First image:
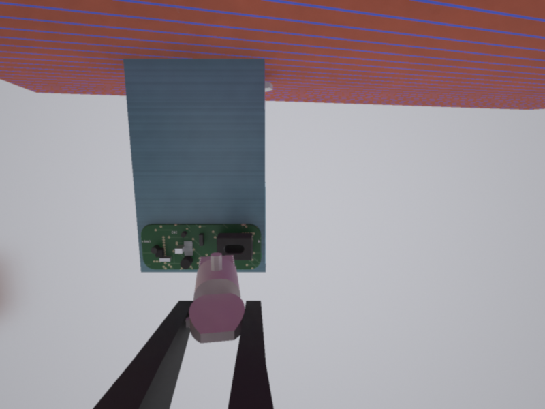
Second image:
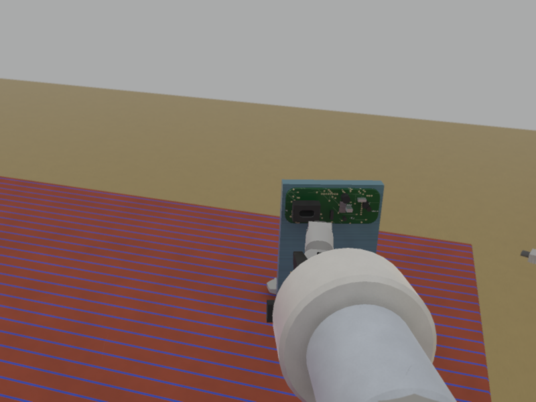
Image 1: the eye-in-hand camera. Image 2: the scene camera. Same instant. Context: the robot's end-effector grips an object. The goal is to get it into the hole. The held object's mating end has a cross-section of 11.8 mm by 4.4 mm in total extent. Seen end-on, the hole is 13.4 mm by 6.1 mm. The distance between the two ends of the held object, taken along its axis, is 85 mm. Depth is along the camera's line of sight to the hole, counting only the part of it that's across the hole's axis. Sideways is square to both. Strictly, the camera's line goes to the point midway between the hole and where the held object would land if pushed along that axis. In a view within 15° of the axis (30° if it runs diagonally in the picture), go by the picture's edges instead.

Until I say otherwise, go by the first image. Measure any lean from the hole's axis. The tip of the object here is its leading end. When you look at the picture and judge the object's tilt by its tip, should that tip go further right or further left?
The tip should go further right.

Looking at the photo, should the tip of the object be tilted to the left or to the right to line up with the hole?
To the right.

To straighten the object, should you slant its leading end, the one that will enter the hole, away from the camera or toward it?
toward

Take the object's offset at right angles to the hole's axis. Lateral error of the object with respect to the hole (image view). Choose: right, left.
Left

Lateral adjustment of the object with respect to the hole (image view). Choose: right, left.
Right

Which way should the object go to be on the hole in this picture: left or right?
right
